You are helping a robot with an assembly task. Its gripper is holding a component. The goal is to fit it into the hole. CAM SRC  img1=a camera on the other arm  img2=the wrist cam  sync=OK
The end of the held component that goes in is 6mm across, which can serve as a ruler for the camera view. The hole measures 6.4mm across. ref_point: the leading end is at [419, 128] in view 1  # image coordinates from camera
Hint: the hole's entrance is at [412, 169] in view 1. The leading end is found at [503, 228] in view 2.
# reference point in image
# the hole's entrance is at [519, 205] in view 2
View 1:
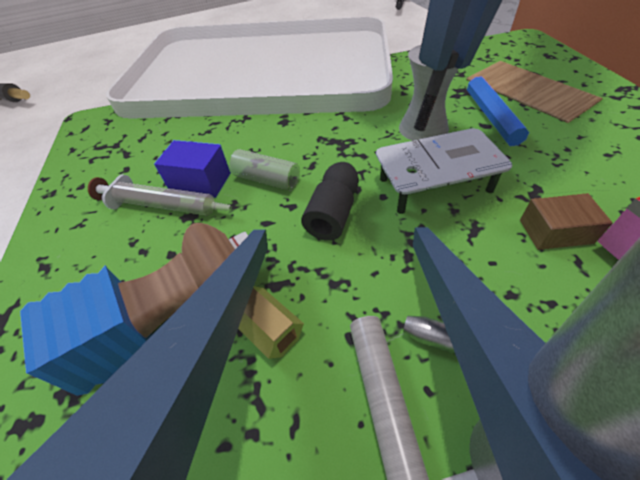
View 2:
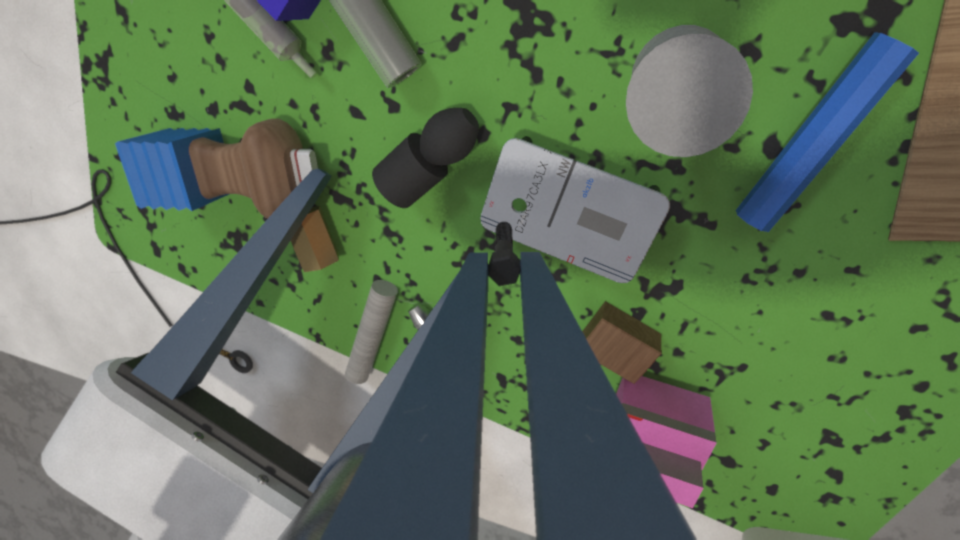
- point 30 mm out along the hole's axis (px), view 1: [420, 120]
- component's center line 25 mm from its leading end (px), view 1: [437, 75]
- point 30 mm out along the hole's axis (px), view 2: [500, 233]
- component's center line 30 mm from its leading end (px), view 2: [504, 264]
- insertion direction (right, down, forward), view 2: [0.28, -0.43, 0.86]
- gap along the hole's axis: 25.4 mm
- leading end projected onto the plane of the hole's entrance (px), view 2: [519, 205]
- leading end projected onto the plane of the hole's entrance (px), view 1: [412, 169]
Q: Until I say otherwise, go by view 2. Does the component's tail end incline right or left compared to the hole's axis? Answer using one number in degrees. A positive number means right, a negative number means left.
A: +14
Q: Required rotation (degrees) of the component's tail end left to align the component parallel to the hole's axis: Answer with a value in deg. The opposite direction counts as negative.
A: +14
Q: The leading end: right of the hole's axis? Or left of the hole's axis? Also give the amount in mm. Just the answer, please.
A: right, 0.1 mm
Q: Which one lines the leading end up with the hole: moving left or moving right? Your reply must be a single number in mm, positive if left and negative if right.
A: +0.1
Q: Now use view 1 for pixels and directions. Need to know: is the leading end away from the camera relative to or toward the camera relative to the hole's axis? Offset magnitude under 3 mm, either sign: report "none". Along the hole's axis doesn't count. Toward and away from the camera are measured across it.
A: none
